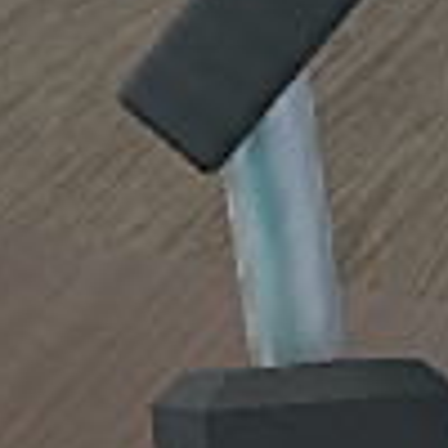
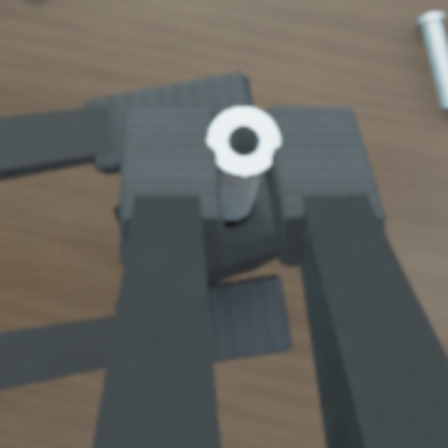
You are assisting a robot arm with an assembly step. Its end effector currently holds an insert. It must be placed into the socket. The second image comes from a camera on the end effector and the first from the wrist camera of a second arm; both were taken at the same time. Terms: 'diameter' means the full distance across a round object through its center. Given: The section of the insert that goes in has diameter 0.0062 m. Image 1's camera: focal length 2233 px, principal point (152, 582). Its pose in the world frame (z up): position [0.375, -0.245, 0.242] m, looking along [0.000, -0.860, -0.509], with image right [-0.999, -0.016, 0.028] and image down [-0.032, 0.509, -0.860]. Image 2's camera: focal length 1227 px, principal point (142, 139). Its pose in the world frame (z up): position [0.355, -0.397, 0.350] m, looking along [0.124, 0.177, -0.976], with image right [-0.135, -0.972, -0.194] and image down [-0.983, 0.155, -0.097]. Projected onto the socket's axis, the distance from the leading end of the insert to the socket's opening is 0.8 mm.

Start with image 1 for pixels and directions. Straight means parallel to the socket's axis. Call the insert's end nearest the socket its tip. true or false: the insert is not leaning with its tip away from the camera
false
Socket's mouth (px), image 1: (298, 365)
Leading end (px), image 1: (298, 353)
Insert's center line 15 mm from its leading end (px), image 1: (265, 122)
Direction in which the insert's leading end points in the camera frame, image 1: [0.16, 0.94, 0.31]
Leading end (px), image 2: (231, 199)
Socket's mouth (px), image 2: (229, 200)
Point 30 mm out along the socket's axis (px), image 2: (299, 145)
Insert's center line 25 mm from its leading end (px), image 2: (243, 143)
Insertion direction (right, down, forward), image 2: [-0.20, 0.26, 0.94]
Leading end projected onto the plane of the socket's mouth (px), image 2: (229, 200)
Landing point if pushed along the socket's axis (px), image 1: (299, 365)
